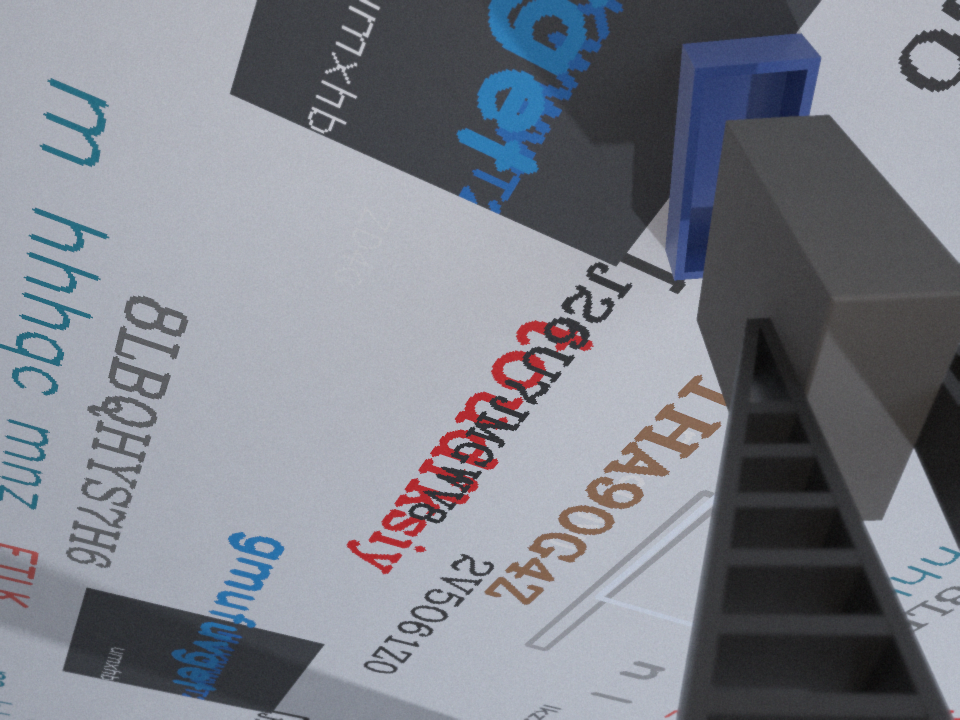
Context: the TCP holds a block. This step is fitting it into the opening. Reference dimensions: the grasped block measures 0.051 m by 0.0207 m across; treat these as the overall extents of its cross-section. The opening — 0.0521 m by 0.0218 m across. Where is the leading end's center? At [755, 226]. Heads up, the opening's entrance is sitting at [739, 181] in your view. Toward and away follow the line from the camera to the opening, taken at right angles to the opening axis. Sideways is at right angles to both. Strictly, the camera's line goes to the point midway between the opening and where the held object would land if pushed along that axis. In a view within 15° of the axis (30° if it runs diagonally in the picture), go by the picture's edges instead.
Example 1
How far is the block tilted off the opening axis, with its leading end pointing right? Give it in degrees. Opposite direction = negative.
-1

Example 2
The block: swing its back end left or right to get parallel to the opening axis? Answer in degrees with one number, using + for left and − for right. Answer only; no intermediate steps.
1

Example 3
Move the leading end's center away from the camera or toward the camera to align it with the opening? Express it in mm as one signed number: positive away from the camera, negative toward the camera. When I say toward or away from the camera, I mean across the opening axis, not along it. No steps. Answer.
-2.2

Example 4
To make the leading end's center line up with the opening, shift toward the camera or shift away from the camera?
Toward

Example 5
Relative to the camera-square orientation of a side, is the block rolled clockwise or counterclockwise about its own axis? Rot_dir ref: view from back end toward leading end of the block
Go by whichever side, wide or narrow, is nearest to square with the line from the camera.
Clockwise

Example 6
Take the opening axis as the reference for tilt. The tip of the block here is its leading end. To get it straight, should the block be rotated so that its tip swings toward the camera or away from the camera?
Toward the camera

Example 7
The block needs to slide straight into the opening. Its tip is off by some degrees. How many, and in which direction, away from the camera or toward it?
2 degrees, away from the camera.

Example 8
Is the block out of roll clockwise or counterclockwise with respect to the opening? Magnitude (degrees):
Clockwise, 2°

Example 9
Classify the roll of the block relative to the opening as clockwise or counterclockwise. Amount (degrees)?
Clockwise, 2°
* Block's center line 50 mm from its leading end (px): [832, 370]
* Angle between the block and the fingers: 3°
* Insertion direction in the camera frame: [0.01, -0.68, 0.74]
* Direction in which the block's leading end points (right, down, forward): [0.01, -0.64, 0.77]
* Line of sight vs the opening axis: 34°
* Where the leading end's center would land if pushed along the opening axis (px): [738, 190]
